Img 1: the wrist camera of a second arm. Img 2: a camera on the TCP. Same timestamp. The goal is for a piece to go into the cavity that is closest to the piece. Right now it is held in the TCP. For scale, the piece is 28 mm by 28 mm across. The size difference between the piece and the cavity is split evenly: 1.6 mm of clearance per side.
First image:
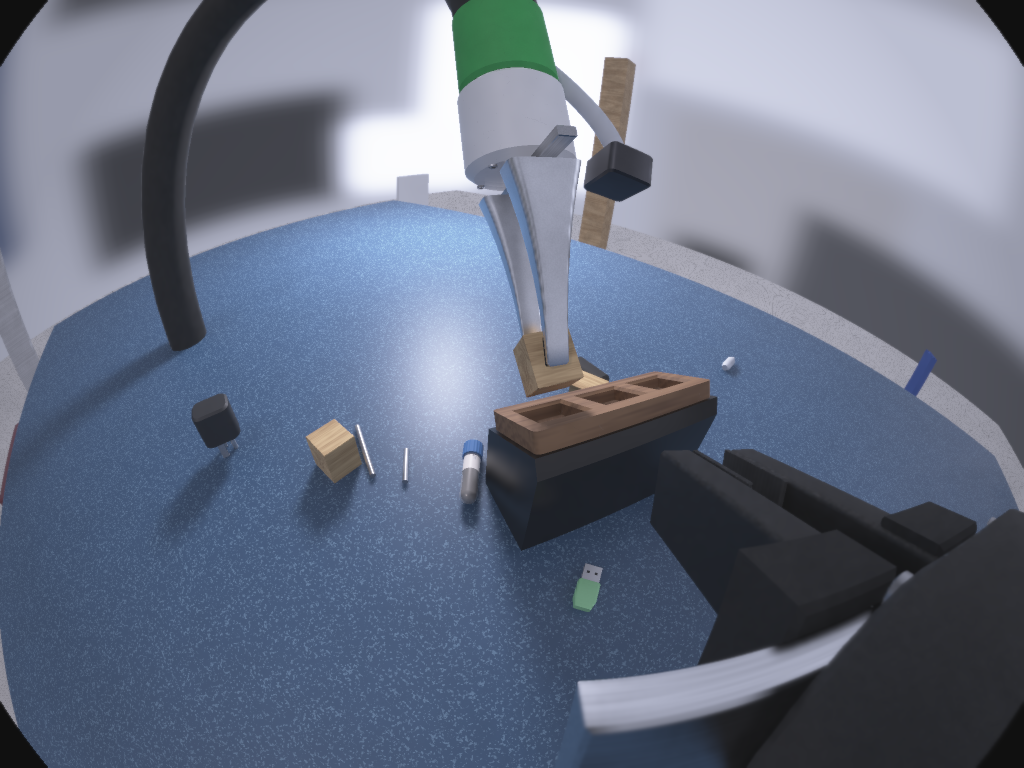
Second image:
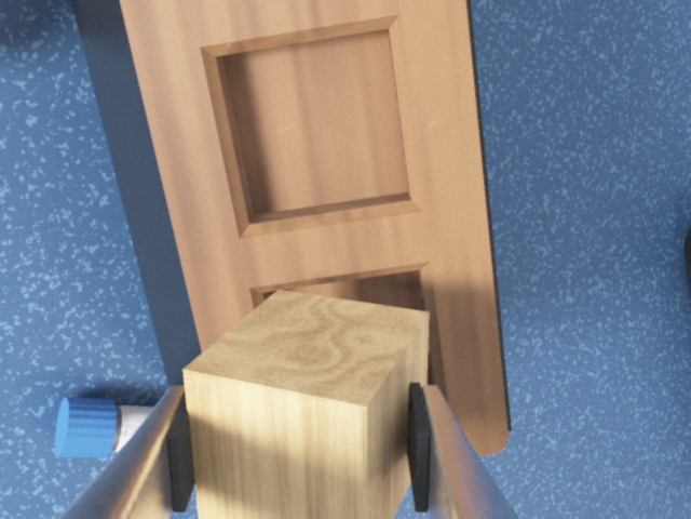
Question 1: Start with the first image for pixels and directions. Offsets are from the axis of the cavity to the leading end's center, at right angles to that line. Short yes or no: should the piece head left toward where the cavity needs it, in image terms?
Yes
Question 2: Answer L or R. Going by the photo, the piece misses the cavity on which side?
R
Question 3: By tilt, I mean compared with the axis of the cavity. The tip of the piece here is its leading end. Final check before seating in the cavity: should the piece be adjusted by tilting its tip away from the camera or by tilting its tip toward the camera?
It should be adjusted by tilting its tip 19° away from the camera.
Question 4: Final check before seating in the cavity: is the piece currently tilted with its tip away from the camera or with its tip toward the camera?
It is tilted with its tip 19° toward the camera.
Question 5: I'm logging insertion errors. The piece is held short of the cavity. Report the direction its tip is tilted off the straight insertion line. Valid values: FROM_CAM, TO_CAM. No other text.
TO_CAM
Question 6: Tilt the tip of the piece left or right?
Left
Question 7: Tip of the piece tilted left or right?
Right
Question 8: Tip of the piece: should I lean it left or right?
Left.
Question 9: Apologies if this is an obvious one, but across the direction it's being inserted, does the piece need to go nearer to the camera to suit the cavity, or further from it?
nearer
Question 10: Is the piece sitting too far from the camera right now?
Yes
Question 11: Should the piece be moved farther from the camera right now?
No
